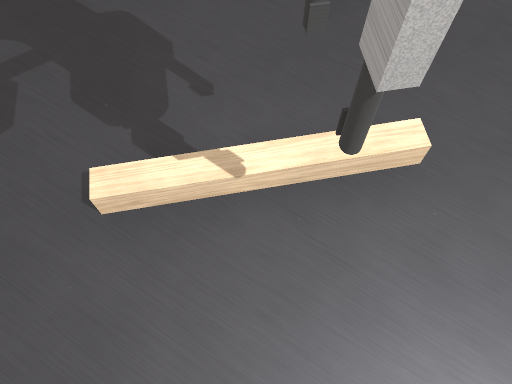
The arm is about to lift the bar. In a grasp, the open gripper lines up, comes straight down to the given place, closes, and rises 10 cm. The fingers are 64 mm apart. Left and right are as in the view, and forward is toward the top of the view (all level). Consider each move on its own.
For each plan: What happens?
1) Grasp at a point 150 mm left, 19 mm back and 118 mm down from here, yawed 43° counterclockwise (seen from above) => It slips out as the fingers close.
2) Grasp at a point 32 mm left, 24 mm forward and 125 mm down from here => It's held firmly, and lifts cleanly.
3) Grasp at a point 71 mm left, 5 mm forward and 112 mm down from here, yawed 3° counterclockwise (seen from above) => It's held firmly, and lifts cleanly.
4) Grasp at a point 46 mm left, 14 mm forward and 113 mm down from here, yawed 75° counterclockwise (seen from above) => A finger hits the bar on the way in.
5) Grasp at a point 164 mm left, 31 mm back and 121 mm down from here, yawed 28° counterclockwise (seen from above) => The fingers miss it, and close on air.
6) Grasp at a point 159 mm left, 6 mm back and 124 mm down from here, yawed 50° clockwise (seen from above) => A finger catches its edge, and pushes it aside.
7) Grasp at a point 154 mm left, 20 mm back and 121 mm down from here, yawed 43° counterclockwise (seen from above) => It slips out as the fingers close.
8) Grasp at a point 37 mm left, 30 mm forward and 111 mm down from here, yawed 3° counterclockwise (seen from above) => It's held firmly, and lifts cleanly.
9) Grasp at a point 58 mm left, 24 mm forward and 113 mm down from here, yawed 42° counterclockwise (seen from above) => A finger hits the bar on the way in.
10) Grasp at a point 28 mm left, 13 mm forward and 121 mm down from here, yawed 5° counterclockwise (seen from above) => It's held firmly, and lifts cleanly.
